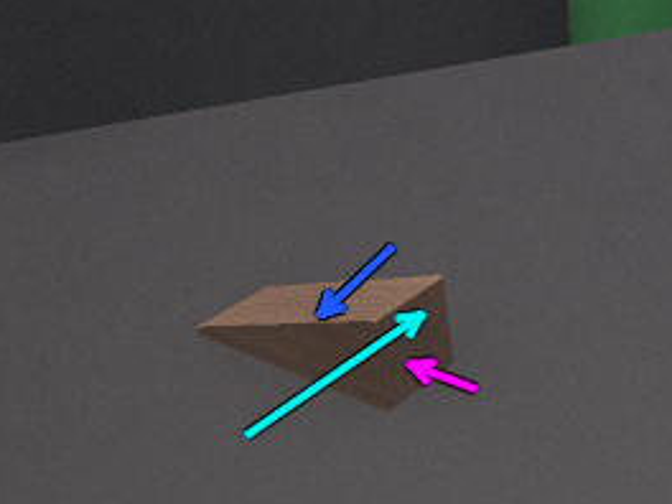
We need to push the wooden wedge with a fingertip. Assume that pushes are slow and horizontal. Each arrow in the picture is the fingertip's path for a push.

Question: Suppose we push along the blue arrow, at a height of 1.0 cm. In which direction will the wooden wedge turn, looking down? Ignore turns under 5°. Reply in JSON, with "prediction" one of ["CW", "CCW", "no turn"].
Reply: {"prediction": "CCW"}
